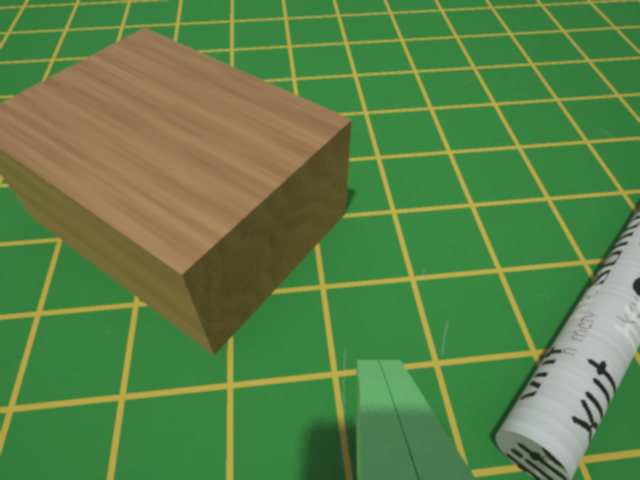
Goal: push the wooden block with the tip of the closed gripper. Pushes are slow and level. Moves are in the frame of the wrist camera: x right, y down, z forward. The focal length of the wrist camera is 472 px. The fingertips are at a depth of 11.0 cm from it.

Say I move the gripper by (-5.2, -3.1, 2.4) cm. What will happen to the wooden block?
It slides, and turns clockwise by about 15° (seen from above).

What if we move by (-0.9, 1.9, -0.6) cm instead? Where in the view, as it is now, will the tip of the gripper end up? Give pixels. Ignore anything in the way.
(340, 479)

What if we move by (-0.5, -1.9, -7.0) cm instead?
(410, 421)

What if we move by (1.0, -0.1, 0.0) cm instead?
(420, 382)
